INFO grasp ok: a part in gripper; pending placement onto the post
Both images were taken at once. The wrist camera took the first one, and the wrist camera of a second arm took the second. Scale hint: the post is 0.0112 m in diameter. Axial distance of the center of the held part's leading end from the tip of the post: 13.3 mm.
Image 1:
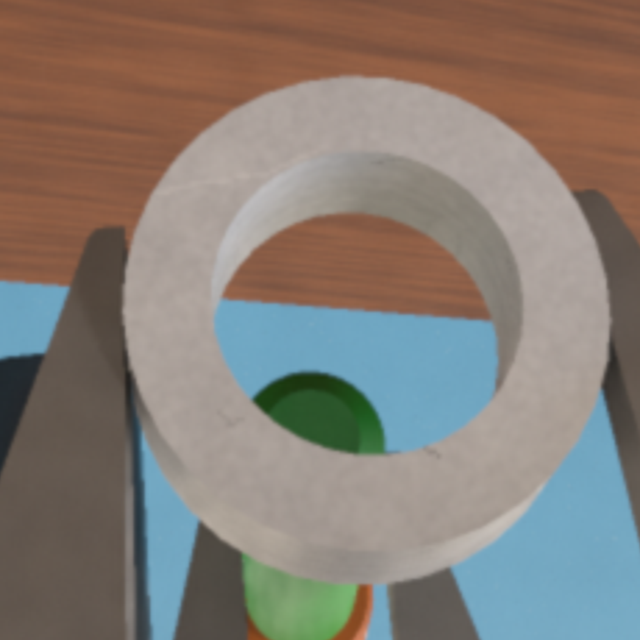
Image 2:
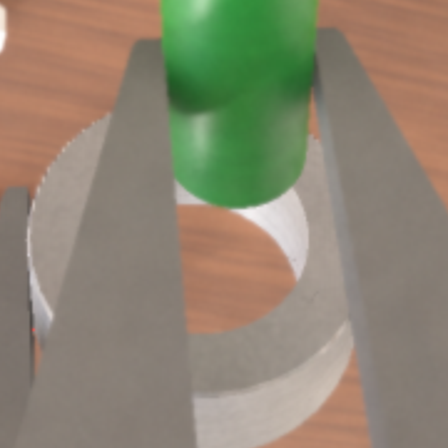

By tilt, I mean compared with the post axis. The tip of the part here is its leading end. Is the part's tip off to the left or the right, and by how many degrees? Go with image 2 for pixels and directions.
The right, 2°
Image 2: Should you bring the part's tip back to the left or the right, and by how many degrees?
The left, 2°
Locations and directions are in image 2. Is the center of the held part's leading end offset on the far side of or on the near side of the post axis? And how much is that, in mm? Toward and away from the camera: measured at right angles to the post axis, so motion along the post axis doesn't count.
far side, 1.9 mm
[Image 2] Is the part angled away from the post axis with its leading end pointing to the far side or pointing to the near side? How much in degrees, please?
far side, 1 deg
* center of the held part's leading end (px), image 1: (354, 348)
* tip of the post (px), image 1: (310, 439)
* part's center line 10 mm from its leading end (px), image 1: (367, 298)
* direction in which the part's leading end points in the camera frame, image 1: [-0.05, 0.53, 0.85]
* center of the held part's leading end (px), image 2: (198, 230)
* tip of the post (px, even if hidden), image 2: (235, 161)
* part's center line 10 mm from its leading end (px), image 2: (195, 291)
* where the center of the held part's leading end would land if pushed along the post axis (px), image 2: (197, 141)
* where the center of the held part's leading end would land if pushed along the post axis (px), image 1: (346, 405)
